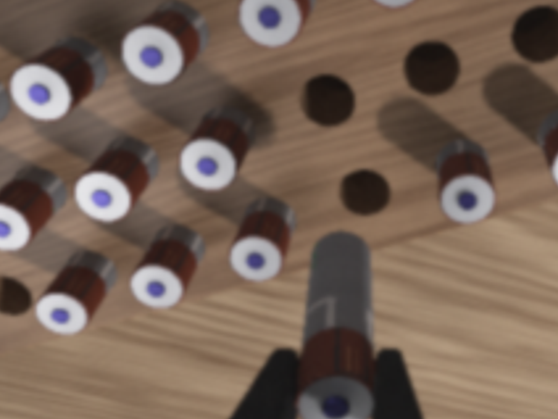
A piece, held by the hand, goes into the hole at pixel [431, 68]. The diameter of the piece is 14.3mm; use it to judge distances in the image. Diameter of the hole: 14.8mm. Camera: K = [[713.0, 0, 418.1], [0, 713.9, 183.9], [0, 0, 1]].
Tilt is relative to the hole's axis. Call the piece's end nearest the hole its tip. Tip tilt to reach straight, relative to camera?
2° toward the camera.
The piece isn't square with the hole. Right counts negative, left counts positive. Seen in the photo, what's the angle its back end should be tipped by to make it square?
4°
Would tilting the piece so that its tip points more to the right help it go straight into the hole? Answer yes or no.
yes
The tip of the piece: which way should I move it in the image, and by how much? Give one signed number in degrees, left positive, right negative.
-4°
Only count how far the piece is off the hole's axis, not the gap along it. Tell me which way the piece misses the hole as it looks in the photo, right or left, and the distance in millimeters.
Left, 19 millimeters
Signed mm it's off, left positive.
19 mm
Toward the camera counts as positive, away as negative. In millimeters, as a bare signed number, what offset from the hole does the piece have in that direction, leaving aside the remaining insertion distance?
-38
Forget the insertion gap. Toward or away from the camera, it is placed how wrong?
Too far away from the camera
